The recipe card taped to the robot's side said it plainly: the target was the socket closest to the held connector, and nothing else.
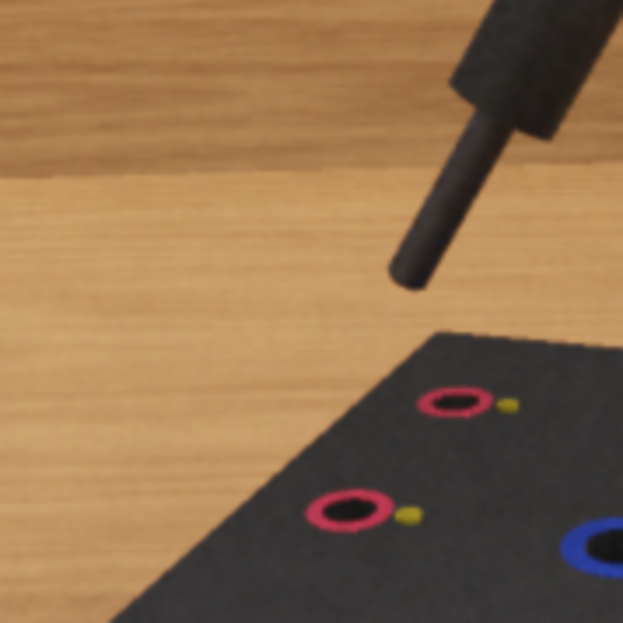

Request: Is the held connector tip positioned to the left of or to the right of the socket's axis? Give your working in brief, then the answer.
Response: Leading end at (403, 283), socket at (455, 402)
Gap along the axis ≈ 11.3 mm
Pushed straight in, it lands at (409, 401)
Its miss has a component of 45.6 px left
Scale that way ≈ 11.04 px/mm
Offset = 45.6 / 11.04 = 4.1 mm
So: left

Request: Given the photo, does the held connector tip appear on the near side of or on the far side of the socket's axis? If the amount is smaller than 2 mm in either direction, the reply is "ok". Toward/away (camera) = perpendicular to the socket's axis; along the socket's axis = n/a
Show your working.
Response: Leading end at (403, 283), socket at (455, 402)
Gap along the axis ≈ 11.3 mm
Pushed straight in, it lands at (409, 401)
Its miss has a component of 3.9 px to the far side
Scale that way ≈ 4.29 px/mm
Offset = 3.9 / 4.29 = 0.9 mm
So: ok

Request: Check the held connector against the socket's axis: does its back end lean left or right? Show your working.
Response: Leading end at (403, 283)
20 mm back along its center line: (511, 90)
If it were straight, that would be at (391, 62)
The difference has a component of 119.0 px right
At about 11.58 px/mm, that's 119.0 / 11.58 = 10.3 mm
Its back end leans asin(10.3 / 20) = 31° that way, so its leading end points left
So: right

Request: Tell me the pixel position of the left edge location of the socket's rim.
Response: (431, 403)

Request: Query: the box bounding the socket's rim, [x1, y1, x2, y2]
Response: [431, 392, 479, 412]

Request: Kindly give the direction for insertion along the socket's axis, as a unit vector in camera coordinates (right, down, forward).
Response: [0.03, 0.97, 0.25]

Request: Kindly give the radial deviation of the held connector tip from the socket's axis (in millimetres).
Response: 4.2 mm
